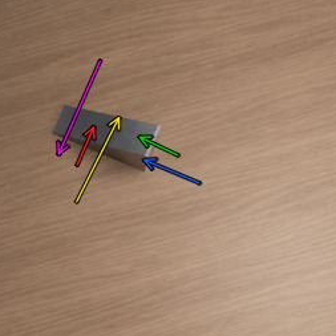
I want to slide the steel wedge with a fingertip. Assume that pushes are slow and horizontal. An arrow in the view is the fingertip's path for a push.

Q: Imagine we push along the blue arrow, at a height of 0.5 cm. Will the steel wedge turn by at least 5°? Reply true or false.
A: false
